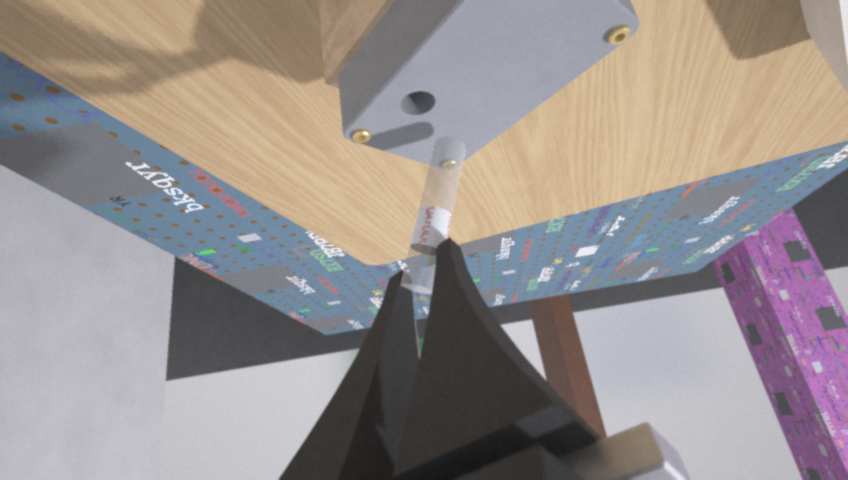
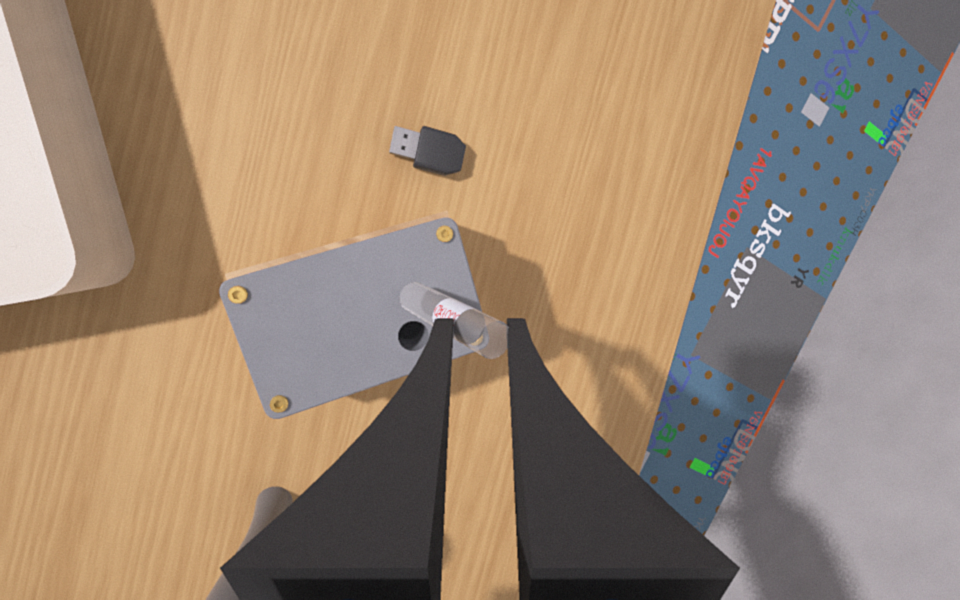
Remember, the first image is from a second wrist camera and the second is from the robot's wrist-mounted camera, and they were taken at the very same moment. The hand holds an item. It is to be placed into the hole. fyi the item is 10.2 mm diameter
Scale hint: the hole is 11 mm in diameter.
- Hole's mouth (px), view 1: (418, 103)
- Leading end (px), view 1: (450, 144)
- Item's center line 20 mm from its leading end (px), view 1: (438, 199)
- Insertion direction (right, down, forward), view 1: [-0.14, -0.91, 0.38]
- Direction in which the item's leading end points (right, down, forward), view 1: [0.22, -0.93, 0.30]
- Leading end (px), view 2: (412, 296)
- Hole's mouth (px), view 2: (413, 335)
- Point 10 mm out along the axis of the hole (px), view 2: (416, 341)
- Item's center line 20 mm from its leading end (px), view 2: (440, 311)
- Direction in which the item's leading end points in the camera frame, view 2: [-0.54, -0.24, 0.81]
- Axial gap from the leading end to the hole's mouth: 8.2 mm
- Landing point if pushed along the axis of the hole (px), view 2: (410, 293)
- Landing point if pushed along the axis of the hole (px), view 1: (446, 123)

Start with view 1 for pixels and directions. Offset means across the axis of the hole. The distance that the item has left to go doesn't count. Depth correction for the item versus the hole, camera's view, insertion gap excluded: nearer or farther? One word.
nearer

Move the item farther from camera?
No

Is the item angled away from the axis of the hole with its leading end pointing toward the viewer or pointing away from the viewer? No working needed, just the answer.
Toward

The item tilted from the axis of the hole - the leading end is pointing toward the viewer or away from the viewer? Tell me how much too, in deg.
Toward, 2°

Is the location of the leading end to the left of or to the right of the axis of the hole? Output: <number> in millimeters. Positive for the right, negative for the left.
+7.8

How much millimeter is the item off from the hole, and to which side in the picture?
7.8 mm to the right

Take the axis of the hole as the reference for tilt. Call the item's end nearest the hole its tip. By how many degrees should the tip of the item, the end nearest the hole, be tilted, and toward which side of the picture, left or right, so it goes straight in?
21° to the left

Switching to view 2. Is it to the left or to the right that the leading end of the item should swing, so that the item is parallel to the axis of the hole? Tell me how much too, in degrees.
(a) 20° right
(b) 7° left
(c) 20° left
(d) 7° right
a
